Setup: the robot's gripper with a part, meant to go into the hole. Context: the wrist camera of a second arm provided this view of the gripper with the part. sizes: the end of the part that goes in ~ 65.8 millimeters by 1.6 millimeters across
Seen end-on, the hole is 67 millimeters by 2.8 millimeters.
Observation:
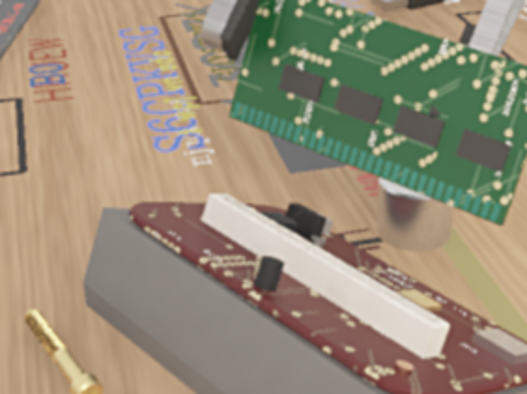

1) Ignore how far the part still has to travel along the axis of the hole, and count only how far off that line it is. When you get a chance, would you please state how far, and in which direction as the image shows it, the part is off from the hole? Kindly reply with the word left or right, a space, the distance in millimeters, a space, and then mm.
right 2.0 mm
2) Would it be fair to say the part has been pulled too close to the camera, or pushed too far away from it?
pulled
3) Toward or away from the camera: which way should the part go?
Away from the camera
